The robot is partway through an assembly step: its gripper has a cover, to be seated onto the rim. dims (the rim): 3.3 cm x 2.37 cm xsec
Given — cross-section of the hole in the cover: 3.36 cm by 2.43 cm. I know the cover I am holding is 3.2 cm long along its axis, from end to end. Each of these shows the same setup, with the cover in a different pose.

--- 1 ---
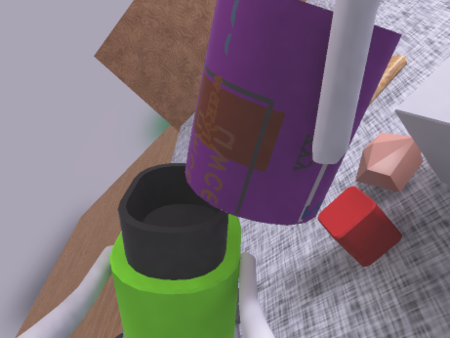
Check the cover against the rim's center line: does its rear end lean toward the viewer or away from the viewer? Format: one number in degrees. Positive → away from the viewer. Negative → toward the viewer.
-1.1
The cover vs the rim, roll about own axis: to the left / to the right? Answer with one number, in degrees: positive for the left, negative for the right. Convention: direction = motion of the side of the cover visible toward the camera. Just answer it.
-5.0
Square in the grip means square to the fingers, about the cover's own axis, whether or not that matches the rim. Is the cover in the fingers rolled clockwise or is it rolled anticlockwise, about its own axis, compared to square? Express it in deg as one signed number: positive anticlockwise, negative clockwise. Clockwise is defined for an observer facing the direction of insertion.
-12.7

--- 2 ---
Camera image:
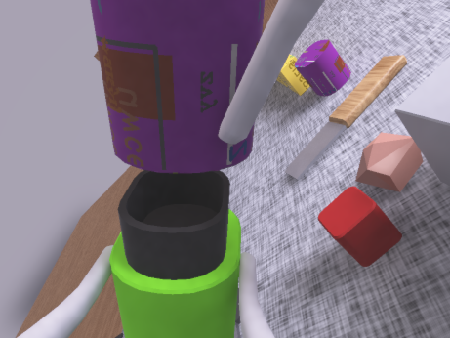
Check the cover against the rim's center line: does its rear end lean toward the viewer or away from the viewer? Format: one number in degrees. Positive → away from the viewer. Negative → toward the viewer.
-0.3
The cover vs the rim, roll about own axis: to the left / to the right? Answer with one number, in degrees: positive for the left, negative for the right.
-12.8
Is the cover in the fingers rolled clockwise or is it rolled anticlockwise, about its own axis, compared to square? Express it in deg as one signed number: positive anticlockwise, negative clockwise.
-20.2
